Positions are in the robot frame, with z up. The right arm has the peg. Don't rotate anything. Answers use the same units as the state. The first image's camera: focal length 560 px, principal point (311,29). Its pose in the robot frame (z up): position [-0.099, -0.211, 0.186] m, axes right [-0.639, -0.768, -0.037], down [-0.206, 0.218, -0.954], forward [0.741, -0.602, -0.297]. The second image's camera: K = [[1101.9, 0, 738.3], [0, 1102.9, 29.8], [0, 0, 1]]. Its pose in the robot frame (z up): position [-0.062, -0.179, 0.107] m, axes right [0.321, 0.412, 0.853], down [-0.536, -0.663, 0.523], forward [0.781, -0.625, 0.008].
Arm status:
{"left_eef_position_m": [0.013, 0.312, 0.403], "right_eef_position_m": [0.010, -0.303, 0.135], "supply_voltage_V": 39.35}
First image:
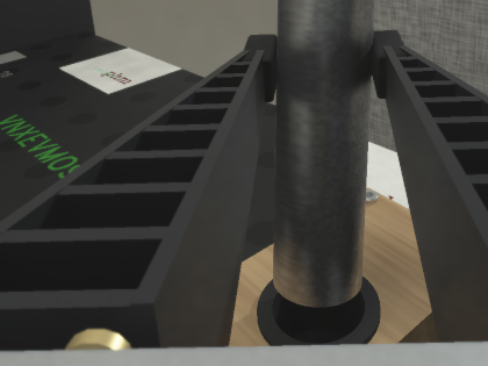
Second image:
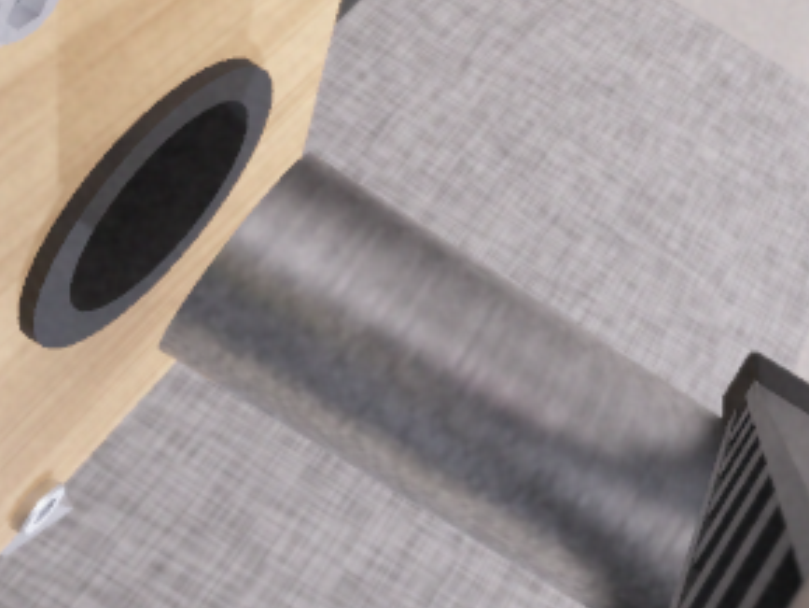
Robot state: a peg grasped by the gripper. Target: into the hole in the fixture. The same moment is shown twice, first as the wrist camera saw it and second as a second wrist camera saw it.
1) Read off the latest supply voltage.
39.35 V
